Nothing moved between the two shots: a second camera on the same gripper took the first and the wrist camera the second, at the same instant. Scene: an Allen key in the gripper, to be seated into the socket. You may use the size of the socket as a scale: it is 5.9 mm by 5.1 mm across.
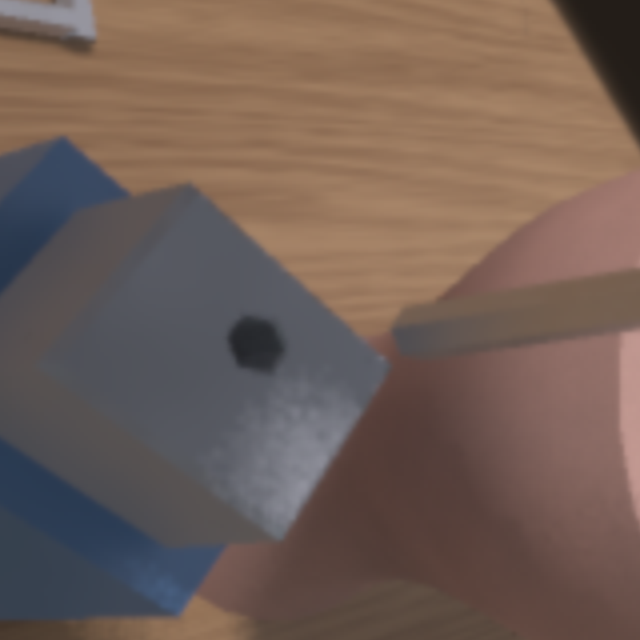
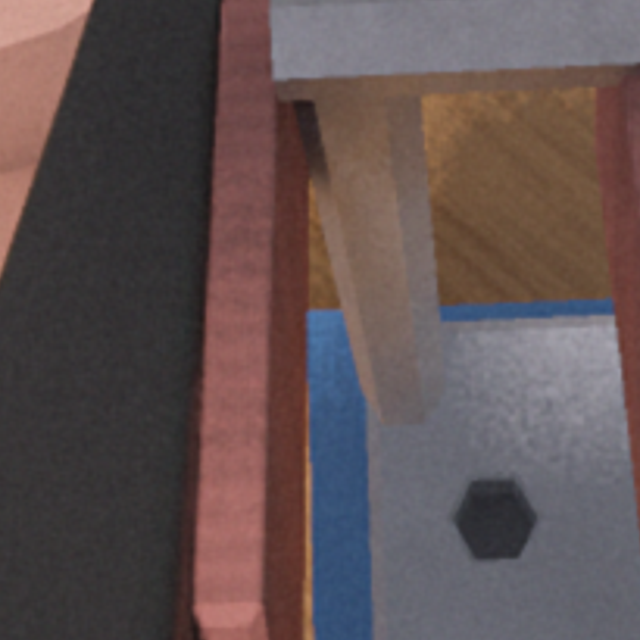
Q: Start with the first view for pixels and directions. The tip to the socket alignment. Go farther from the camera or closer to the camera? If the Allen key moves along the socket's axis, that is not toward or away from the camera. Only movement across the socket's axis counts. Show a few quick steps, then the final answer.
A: Tip at (411, 334), socket at (258, 343)
Gap along the axis ≈ 10.6 mm
Pushed straight in, it lands at (339, 345)
Its miss has a component of 78.9 px farther from the camera
Scale that way ≈ 9.1 px/mm
Offset = 78.9 / 9.1 = 8.7 mm
So: Closer
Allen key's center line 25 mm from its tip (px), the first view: (604, 304)
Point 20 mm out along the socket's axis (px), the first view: (402, 320)
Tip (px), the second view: (403, 387)
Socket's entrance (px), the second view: (495, 518)
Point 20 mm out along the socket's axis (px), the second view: (495, 468)
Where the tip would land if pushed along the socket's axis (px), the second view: (408, 418)
